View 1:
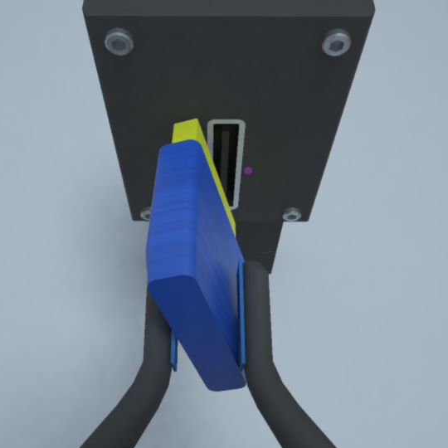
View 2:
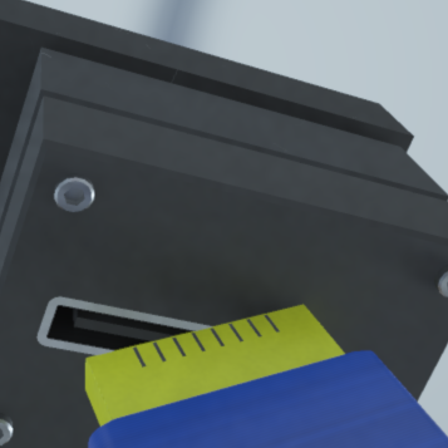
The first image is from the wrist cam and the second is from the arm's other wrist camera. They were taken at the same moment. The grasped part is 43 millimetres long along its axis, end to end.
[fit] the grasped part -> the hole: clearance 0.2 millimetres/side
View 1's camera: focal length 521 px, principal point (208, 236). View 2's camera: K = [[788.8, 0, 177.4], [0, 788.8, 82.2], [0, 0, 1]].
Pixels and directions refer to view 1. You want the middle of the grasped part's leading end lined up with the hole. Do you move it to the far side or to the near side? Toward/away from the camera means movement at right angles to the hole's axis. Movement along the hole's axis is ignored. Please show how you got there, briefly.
View 1: leading end at (207, 177), hole at (224, 169)
View 2: leading end at (199, 343), hole at (163, 342)
Let g be the gap along the axis, d the offset away from view 1's camera, and s the offset to the right in view 1
s ≈ -3.9 mm
In view 1 it looks 1.7 mm out along the axis: 0.8 g + 0.61 d + 0.01 s = 1.7
In view 2 it looks 4.5 mm across the axis (right is positive): -0.88 d - 0.47 s = 4.5
Solving: g = 4.5 mm, d = -3.0 mm
So: Far side
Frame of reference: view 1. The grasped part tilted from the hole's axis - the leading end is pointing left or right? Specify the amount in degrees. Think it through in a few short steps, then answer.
Leading end at (207, 177)
30 mm back along its center line: (204, 280)
If it were straight, that would be at (206, 301)
The difference has a component of 1.3 px left
At about 5.25 px/mm, that's 1.3 / 5.25 = 0.2 mm
Its back end leans asin(0.2 / 30) = 0° that way
So: 0°
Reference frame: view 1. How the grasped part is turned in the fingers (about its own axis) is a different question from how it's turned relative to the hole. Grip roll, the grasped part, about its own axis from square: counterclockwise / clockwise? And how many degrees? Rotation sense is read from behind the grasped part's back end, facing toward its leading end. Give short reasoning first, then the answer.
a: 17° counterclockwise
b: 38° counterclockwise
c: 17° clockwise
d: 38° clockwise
Across its leading end, its midline runs from (196, 180) to (218, 175)
Square in the fingers, that would run from (195, 177) to (218, 177)
So it's rolled about 17° counterclockwise
So: a
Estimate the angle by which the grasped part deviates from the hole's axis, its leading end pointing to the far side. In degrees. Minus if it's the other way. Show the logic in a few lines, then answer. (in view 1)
If it were straight, the grasped part would be seen about 54° from end-on
It's seen about 39° from end-on
Its back end leans 54 - 39 = 15° to the near side, so its leading end points to the far side
So: 15
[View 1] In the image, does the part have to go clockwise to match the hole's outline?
Yes.
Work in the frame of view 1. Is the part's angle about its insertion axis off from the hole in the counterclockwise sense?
Yes.
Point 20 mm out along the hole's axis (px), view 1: (225, 244)
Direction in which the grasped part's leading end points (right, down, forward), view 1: [0.02, -0.71, 0.70]
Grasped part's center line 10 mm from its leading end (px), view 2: (233, 398)
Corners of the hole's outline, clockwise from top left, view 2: (57, 303), (274, 345), (260, 377), (45, 338)
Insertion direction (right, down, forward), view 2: [-0.16, -0.35, 0.93]
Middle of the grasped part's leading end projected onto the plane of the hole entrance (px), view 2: (193, 322)
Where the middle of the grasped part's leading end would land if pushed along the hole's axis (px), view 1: (207, 161)
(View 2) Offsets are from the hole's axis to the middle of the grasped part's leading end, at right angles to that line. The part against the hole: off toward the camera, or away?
toward the camera
